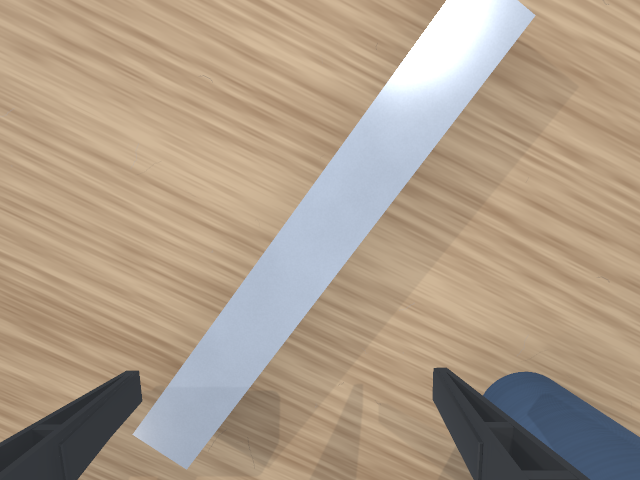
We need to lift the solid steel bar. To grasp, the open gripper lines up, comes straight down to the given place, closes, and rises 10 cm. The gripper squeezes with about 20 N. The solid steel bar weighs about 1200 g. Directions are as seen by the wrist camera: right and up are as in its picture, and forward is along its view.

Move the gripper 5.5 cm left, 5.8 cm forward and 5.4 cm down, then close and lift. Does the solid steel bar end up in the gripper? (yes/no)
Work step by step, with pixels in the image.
Open fingertips: (93, 443) and (275, 442)
Their height above the table: 1.4 cm
Way in: clear.
The fingers overlap it by 1.0 cm from their tips.
They meet a corner or a slope.
That's too steep for friction to hold.
Answer: no

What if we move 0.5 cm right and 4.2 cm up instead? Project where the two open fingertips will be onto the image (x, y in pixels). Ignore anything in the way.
(156, 248) and (448, 243)

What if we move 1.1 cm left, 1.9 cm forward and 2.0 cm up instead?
(138, 308) and (383, 305)

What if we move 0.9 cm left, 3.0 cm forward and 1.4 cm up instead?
(159, 317) and (382, 314)

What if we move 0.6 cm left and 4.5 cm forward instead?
(183, 340) and (383, 338)

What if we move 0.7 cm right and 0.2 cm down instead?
(163, 393) and (454, 391)

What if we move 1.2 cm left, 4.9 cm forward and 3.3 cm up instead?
(174, 265) and (369, 262)

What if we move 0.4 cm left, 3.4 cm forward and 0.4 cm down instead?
(175, 357) and (393, 355)

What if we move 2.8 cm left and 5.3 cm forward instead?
(142, 335) and (331, 332)
